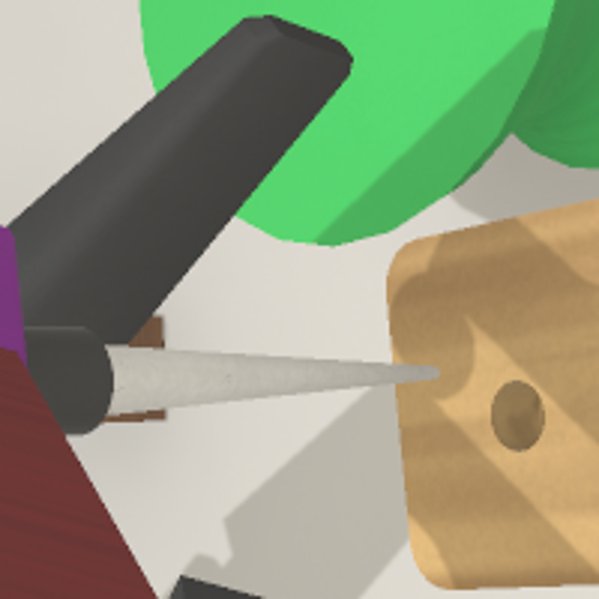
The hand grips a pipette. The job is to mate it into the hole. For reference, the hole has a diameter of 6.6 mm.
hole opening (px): (517, 416)
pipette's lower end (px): (434, 372)
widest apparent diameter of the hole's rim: 71 px
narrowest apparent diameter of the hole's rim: 54 px
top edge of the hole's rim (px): (515, 380)
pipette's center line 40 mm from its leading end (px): (128, 379)
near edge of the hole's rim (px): (544, 415)
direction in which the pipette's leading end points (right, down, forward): [0.79, 0.00, 0.61]
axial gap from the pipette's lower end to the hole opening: 2 mm
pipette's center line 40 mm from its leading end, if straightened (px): (96, 381)
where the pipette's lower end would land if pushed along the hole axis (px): (451, 372)

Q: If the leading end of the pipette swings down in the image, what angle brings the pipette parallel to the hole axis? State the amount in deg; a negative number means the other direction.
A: 0.0

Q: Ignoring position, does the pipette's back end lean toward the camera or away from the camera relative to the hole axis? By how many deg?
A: toward, 6.2°

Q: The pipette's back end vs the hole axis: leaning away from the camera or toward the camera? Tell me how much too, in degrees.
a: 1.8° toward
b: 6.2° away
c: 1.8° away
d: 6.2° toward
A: d

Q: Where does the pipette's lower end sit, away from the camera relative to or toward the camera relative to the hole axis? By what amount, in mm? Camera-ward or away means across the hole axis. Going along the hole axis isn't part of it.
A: away, 8 mm

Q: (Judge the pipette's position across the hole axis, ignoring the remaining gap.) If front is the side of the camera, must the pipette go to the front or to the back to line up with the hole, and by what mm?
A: To the front, 8 mm.
